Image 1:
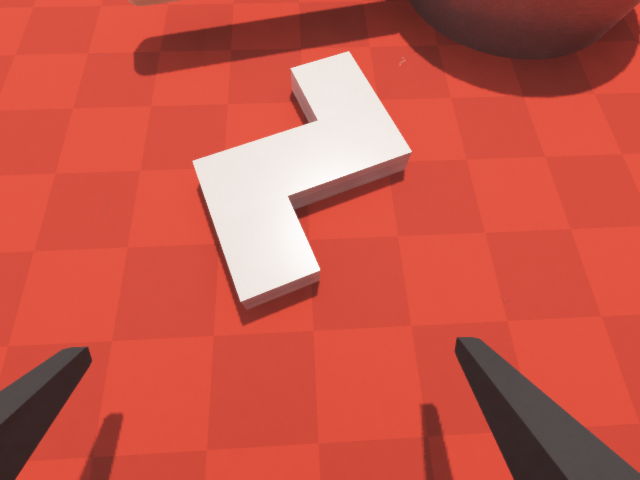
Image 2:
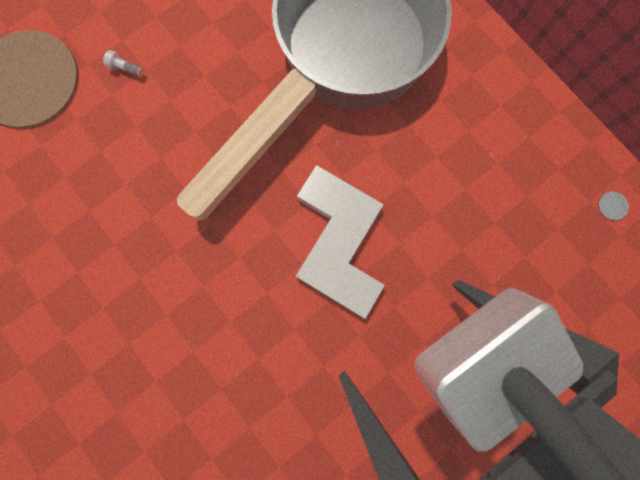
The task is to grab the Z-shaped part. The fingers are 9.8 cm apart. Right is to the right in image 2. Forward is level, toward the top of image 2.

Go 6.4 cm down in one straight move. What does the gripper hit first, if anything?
The table
